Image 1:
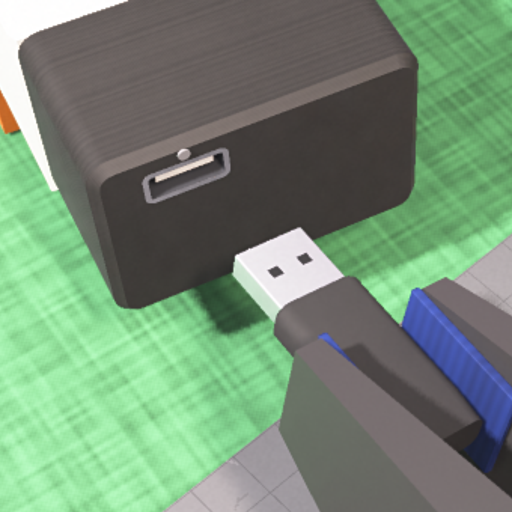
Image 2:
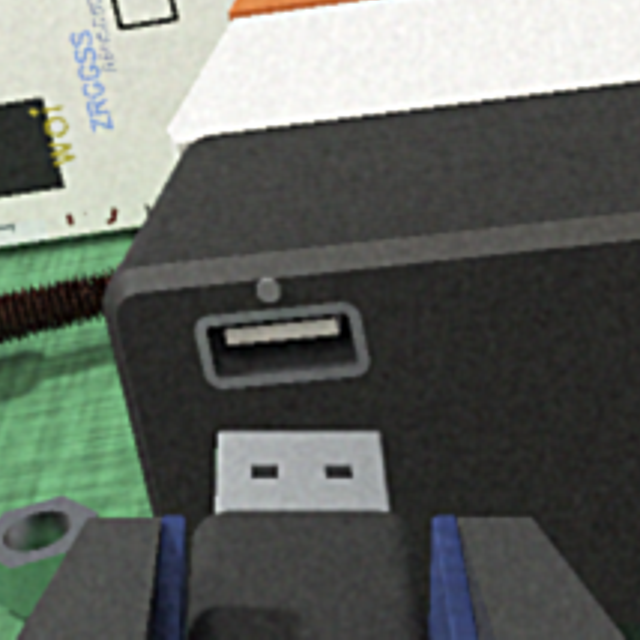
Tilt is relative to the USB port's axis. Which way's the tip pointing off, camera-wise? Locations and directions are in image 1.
Toward the camera.
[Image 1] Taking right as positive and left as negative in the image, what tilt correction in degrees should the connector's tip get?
10°
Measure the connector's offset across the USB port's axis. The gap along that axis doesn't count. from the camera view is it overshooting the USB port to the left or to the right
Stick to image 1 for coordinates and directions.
to the right
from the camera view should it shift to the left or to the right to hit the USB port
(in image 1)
to the left
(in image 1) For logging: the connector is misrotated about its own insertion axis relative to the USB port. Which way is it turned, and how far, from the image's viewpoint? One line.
clockwise 12 degrees
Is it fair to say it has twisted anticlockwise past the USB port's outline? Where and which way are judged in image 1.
No
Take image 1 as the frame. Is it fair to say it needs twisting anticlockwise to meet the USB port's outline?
Yes
